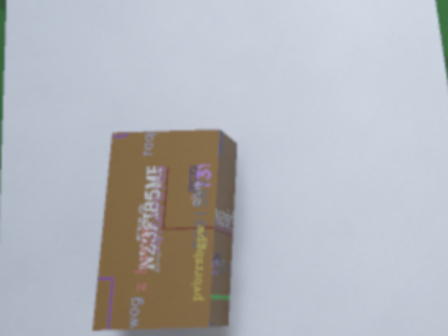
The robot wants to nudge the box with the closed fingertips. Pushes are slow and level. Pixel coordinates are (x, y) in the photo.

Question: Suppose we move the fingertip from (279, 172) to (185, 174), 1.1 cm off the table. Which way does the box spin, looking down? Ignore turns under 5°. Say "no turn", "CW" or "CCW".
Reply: CCW

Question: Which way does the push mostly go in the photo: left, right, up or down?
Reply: left
